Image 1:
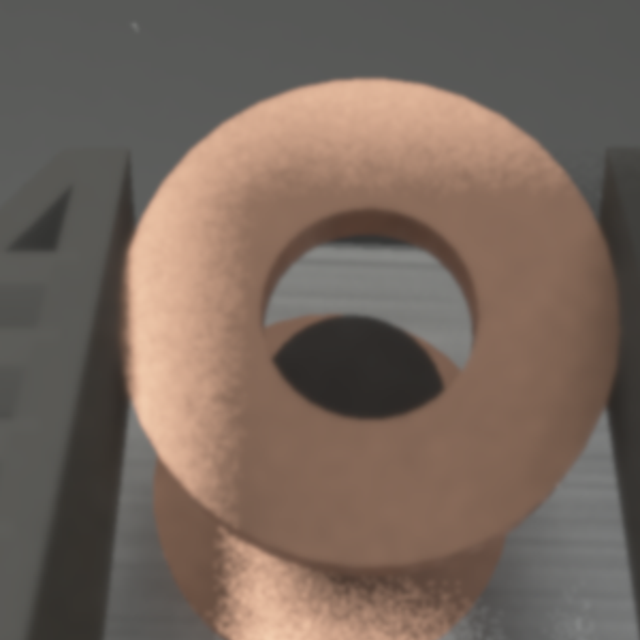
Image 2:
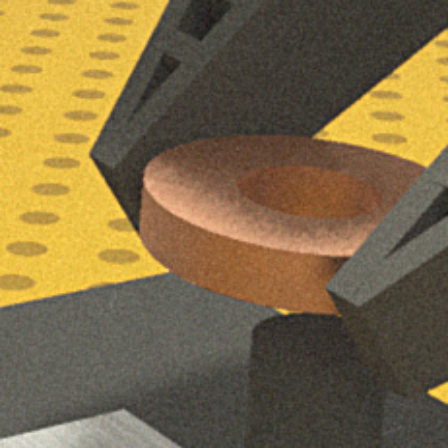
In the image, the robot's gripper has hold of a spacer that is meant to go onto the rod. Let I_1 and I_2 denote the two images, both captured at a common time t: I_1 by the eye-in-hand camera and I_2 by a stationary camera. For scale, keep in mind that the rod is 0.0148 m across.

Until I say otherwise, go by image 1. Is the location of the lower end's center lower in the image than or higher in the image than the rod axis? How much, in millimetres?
Higher, 3.0 mm
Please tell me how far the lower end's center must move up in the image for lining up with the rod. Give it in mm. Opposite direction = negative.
-3.0
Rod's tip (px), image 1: (352, 406)
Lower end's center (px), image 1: (367, 334)
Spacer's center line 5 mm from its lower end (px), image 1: (369, 317)
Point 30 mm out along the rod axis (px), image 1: (378, 304)
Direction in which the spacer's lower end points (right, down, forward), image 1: [0.00, 0.32, 0.95]
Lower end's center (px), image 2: (302, 247)
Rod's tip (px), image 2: (320, 338)
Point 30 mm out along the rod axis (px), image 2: (340, 72)
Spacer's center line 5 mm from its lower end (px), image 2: (308, 203)
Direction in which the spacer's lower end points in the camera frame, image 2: [-0.07, 0.95, 0.29]
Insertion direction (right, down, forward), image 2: [-0.04, 0.96, 0.26]
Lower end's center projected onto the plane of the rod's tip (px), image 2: (295, 342)
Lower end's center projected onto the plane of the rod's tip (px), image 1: (359, 368)
